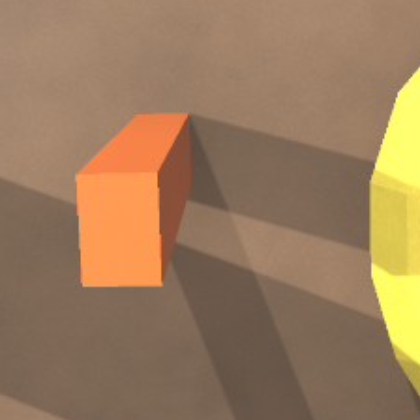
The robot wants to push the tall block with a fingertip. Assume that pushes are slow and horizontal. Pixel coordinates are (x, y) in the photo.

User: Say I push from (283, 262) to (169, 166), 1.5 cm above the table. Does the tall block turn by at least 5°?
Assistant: Yes.
